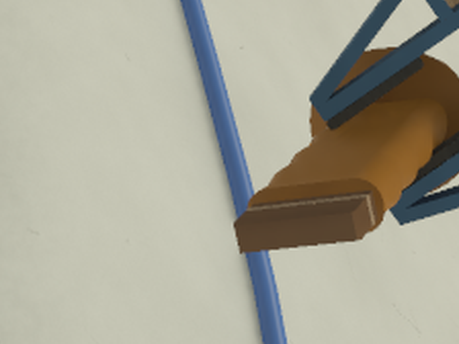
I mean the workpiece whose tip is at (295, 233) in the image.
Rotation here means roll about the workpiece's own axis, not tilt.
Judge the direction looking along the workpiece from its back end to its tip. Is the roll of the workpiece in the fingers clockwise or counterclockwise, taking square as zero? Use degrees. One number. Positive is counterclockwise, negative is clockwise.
24.6
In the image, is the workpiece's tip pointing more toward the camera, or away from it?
Toward
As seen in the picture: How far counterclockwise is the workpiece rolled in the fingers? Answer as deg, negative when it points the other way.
-24.6
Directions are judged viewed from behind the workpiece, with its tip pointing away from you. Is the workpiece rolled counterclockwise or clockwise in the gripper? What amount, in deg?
Counterclockwise, 24.6°
